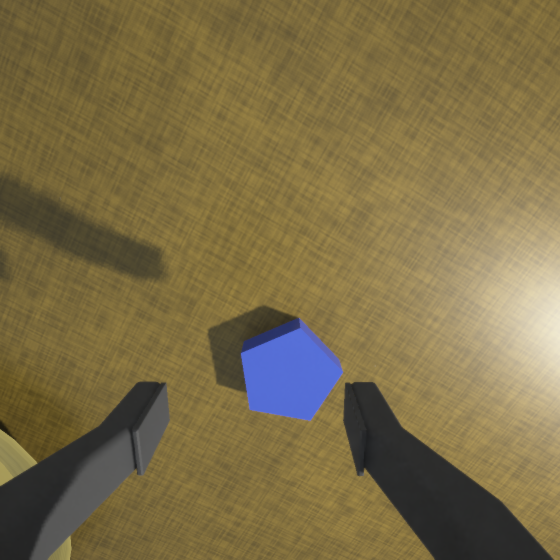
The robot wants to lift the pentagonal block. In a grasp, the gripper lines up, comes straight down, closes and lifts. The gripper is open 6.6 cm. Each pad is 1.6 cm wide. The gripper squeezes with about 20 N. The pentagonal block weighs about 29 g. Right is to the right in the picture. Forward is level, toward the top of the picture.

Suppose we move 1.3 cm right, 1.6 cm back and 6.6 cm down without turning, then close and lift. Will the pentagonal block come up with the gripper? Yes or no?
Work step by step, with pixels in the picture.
Open fingertips: (228, 359) and (345, 359)
Their height above the table: 0.6 cm
Way in: clear.
The fingers overlap it by 1.0 cm from their tips.
Width at the pads: 5.4 cm
Once gripped, the pads press on it head-on.
Weight: about 29 g
Center of mass: (288, 370), 0.6 cm horizontally from the middle of where it's gripped
The pads can hold that.
Answer: Yes
